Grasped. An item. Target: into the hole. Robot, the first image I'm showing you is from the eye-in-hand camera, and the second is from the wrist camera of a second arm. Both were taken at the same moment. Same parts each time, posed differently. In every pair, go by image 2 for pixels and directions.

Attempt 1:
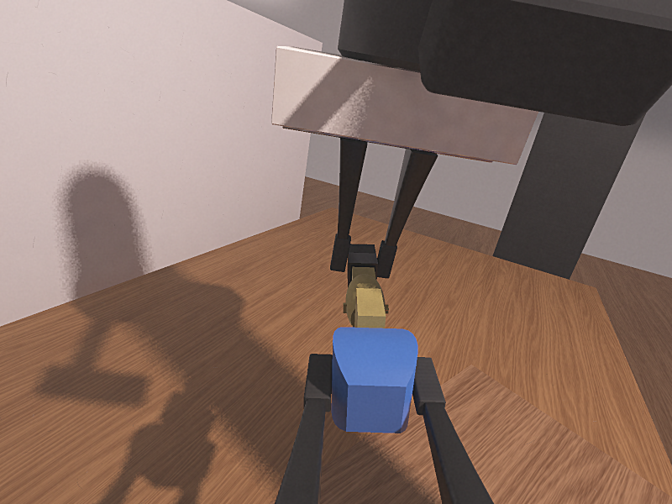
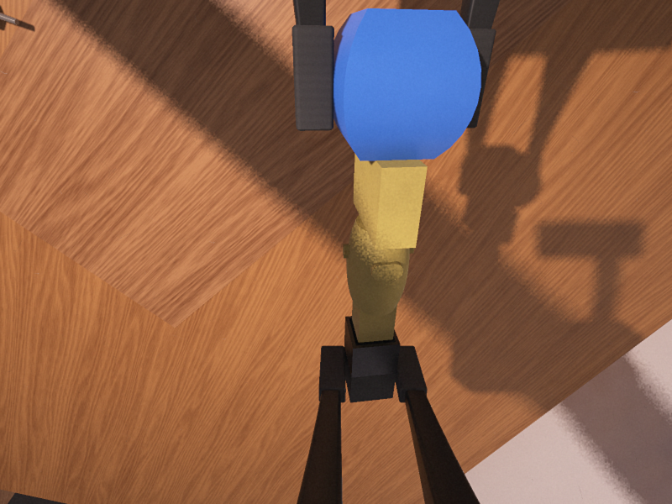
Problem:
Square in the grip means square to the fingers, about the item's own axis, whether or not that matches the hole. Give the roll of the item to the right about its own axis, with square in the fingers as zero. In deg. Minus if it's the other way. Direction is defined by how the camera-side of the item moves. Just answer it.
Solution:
0
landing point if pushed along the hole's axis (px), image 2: (371, 329)

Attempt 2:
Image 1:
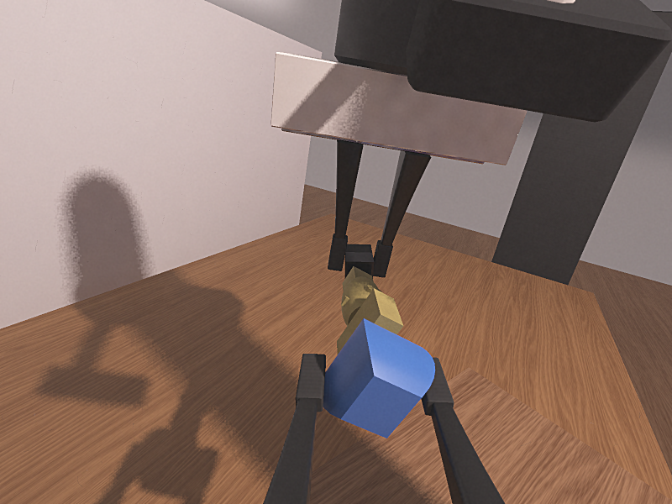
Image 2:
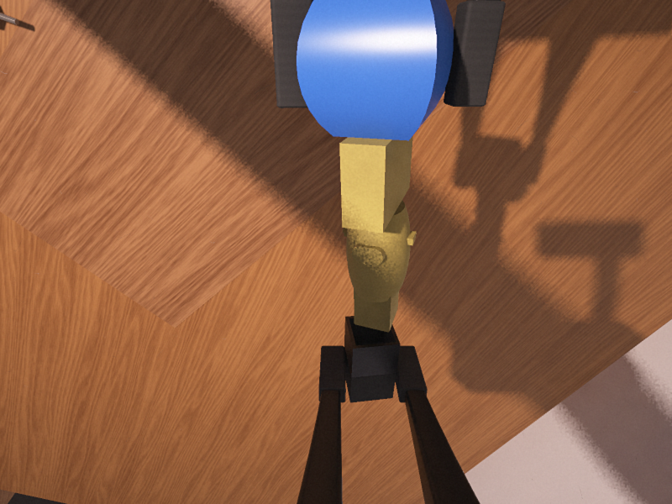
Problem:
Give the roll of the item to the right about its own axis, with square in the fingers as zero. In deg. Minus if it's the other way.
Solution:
-29
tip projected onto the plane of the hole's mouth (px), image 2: (375, 329)

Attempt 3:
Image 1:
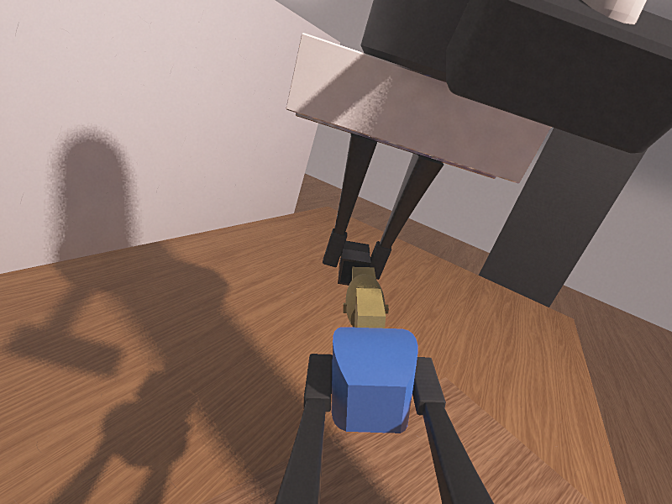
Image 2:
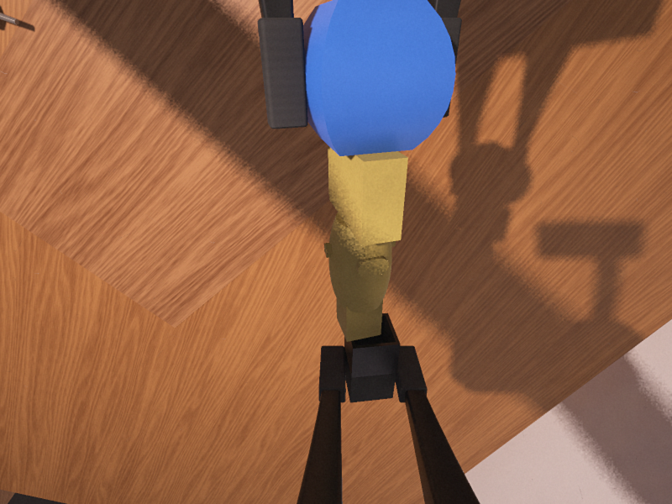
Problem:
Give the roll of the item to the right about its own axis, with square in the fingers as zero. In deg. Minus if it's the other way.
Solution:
0
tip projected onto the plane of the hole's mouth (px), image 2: (357, 330)
